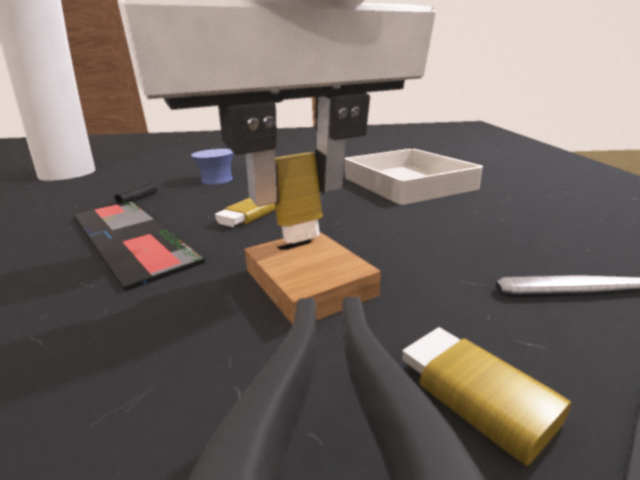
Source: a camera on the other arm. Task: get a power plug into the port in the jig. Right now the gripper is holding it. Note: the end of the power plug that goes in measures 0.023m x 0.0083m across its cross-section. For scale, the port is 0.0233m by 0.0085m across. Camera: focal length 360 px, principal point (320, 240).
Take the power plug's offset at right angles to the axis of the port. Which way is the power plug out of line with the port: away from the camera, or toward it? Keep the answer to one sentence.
It is out of line away from the camera.
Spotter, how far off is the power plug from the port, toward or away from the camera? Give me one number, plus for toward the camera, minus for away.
-2.3 mm
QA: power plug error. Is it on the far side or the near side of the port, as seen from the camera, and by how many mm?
Far side, 2.3 mm
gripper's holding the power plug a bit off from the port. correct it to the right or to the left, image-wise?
to the left
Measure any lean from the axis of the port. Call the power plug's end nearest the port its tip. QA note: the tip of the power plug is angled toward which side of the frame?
Right
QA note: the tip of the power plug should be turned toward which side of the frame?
Left
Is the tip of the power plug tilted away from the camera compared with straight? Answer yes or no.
no
